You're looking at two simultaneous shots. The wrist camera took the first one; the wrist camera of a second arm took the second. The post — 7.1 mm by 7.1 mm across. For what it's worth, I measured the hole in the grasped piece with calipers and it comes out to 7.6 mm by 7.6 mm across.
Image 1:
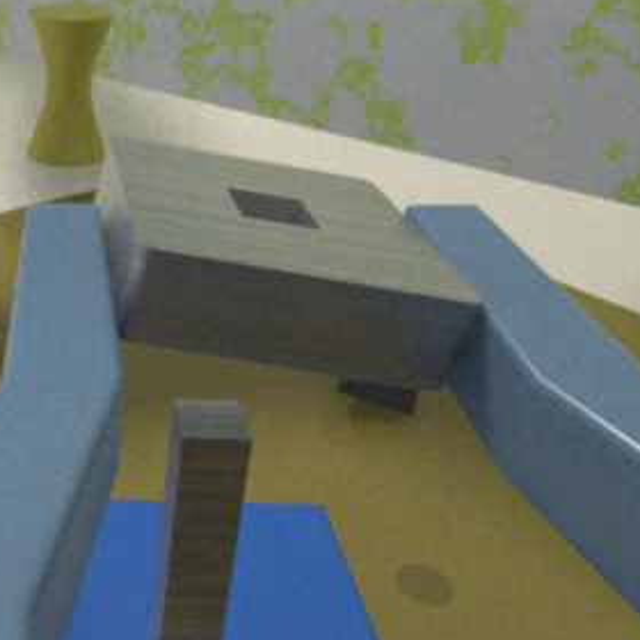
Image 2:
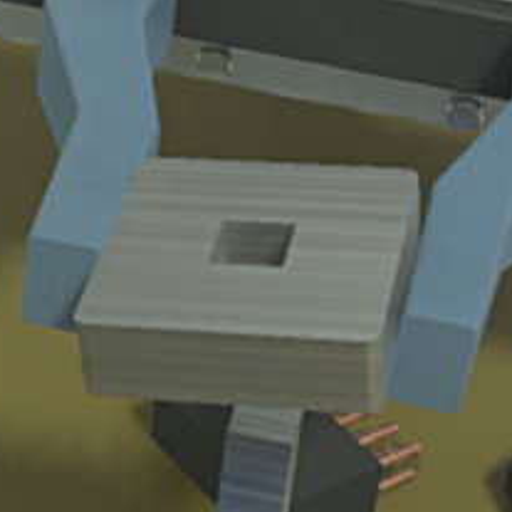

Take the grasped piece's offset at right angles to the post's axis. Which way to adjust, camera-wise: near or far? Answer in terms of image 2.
Far.
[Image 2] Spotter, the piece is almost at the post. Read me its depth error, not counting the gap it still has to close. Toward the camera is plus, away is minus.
+1.3 mm
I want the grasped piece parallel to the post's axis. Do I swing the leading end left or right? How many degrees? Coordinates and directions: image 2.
Left, 10°
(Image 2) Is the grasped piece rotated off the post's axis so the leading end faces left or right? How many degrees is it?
Right, 10°
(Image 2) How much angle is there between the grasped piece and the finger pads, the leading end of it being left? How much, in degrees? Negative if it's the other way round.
-10
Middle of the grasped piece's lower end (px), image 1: [245, 290]
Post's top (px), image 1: [211, 418]
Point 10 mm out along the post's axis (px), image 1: [222, 336]
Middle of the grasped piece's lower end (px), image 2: [257, 316]
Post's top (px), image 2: [266, 417]
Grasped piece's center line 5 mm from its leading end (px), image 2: [254, 276]
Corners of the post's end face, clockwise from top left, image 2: [240, 390], [304, 403], [292, 444], [227, 431]
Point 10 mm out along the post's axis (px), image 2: [276, 344]
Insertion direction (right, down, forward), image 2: [-0.08, 0.76, 0.64]
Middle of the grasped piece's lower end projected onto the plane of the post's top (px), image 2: [243, 422]
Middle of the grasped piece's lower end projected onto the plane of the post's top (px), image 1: [229, 410]
